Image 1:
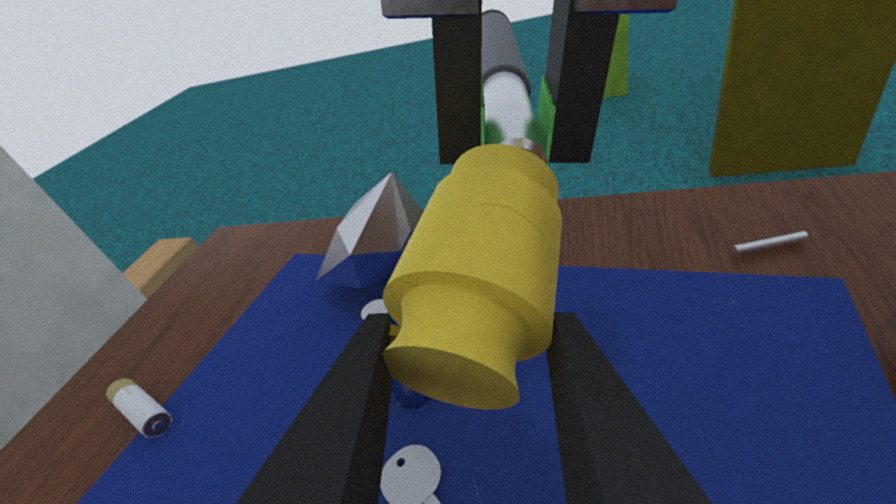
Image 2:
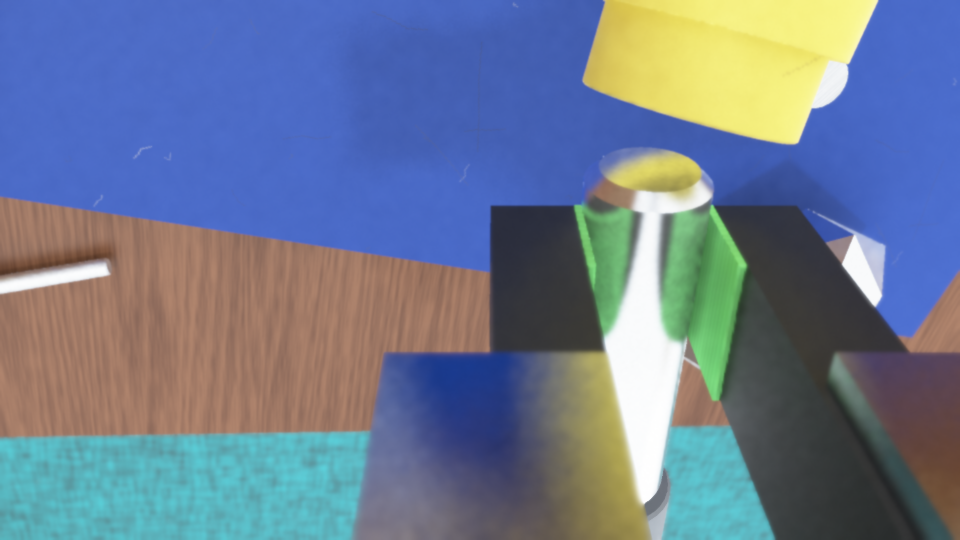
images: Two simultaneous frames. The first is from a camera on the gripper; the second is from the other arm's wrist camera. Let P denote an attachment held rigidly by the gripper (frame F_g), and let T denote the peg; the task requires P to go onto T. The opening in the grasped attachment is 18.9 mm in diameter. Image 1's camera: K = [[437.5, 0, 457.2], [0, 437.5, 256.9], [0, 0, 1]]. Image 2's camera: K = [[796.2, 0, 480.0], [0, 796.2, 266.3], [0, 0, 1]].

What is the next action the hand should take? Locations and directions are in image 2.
Swing the attachment's rear end 10° to the left and 17° nearer to the camera, pivoting on its leading end. Move the attachment 0.004 m to the left and 0.001 m nearer to the camera. Then push it straight on.
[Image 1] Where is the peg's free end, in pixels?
(516, 170)
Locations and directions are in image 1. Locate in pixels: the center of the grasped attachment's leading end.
(503, 187)
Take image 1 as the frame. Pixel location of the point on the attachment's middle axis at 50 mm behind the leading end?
(456, 352)
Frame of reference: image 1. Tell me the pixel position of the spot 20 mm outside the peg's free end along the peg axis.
(523, 209)
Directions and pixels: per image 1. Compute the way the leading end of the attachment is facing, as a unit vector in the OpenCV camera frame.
[0.26, -0.78, 0.56]
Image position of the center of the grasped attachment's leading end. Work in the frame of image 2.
(687, 111)
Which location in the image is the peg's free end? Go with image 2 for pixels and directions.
(649, 168)
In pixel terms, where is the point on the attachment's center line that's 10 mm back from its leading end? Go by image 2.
(712, 37)
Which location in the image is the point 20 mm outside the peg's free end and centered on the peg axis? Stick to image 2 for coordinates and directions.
(668, 27)
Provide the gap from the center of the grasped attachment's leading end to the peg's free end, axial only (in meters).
0.008 m
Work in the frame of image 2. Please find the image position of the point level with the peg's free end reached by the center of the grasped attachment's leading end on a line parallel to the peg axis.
(678, 167)
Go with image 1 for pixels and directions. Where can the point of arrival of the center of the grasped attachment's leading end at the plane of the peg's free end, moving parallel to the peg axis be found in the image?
(501, 172)
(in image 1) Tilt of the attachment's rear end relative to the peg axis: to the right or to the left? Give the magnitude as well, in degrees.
Left, 17°
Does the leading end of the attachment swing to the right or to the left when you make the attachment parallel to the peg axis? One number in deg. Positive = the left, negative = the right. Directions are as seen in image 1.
17
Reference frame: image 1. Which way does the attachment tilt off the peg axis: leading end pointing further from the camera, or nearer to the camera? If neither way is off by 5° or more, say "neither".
Nearer
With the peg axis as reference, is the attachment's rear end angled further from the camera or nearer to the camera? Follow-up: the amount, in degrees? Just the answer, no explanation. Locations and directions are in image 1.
Further, 11°
